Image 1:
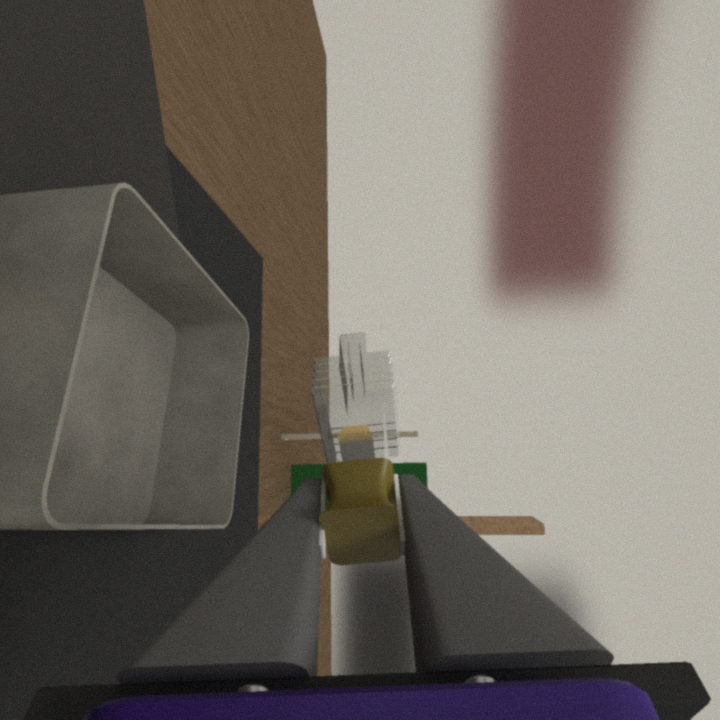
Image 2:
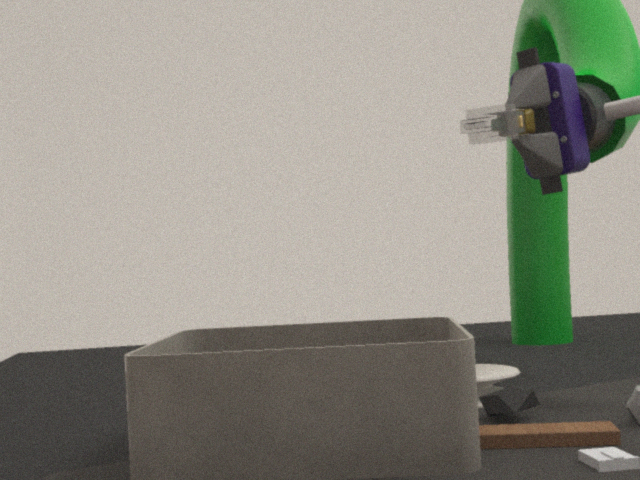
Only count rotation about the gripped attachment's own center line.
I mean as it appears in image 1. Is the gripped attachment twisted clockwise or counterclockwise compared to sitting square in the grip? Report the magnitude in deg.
5° counterclockwise
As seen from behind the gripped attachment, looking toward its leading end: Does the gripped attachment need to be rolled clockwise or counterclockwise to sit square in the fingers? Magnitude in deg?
5° clockwise
